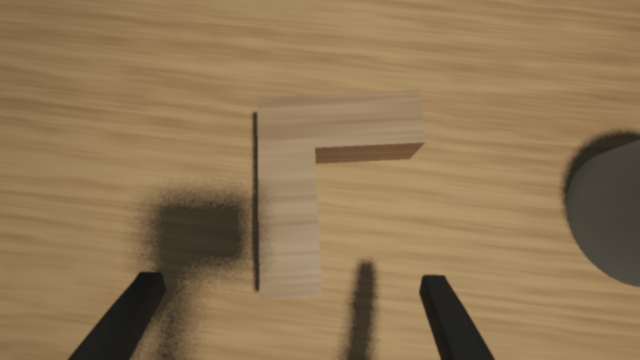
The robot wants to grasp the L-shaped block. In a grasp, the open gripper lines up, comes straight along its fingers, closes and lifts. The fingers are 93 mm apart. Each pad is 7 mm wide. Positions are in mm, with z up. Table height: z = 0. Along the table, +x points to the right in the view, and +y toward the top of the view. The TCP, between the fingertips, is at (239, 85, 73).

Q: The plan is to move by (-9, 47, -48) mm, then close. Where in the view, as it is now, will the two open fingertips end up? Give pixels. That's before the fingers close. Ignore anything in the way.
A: (197, 181) and (372, 183)

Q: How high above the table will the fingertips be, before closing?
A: 24 mm

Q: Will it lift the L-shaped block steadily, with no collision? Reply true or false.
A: true

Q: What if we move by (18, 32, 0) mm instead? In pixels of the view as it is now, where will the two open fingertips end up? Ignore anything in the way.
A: (220, 194) and (462, 196)

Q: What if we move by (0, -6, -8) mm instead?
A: (172, 296) and (414, 299)
